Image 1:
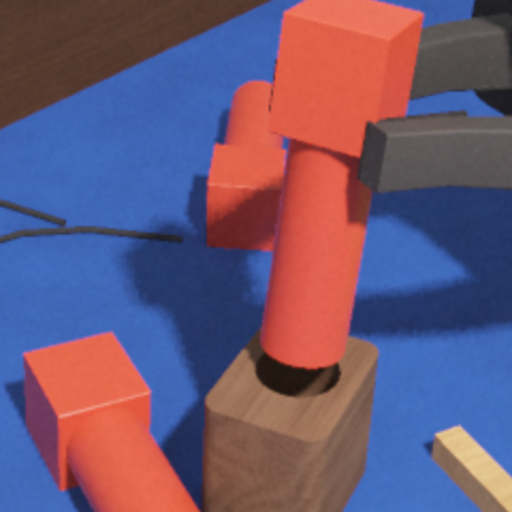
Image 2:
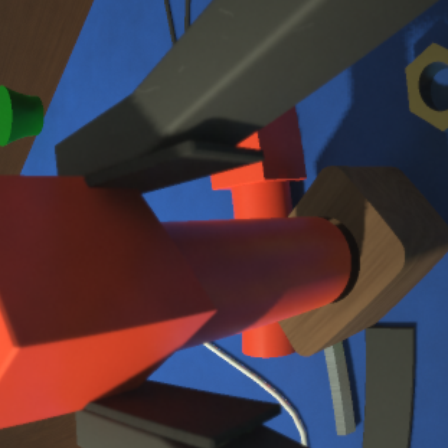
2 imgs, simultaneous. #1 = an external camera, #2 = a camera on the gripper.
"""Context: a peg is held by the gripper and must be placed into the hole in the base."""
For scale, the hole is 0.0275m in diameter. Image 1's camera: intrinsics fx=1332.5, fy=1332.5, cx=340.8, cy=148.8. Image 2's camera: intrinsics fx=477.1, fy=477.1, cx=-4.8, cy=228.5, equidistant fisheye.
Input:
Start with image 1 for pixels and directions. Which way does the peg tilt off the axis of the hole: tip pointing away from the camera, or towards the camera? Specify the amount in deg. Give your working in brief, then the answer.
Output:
If it were straight, the peg would be seen about 54° from end-on
It's seen about 59° from end-on
Its tail end leans 59 - 54 = 5° away from the camera, so its tip points towards the camera
So: 5° towards
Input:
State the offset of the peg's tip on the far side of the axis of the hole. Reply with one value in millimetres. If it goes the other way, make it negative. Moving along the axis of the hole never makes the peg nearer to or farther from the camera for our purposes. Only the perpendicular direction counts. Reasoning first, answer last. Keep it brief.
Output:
Image 1: tip at [302, 344], hole at [298, 370]
Image 2: tip at [312, 262], hole at [324, 260]
Let g be the gap along the axis, d the offset away from image 1's camera, and s the offset to the right in image 1
s ≈ 0.8 mm
In image 1 it looks 8.3 mm out along the axis: 0.79 g + 0.61 d = 8.3
In image 2 it looks 4.0 mm out along the axis: 0.55 g - 0.55 d - 0.63 s = 4.0
Solving: g = 9.5 mm, d = 1.3 mm
So: 1.3
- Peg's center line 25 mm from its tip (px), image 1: [313, 274]
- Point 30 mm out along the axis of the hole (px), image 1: [304, 292]
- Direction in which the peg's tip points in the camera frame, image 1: [-0.15, 0.91, 0.38]
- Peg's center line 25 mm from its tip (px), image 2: [269, 269]
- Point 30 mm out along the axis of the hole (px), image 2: [268, 274]
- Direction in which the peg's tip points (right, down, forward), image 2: [0.91, -0.03, 0.40]
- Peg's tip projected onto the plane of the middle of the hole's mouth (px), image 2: [328, 258]
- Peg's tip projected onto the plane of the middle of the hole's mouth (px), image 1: [300, 368]
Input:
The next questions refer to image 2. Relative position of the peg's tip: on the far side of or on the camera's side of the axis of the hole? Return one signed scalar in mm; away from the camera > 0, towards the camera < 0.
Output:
-1.5
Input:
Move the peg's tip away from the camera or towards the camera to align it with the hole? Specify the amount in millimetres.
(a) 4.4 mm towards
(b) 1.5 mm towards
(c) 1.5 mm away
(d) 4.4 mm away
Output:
c
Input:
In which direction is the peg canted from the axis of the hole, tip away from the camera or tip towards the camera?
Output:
Away
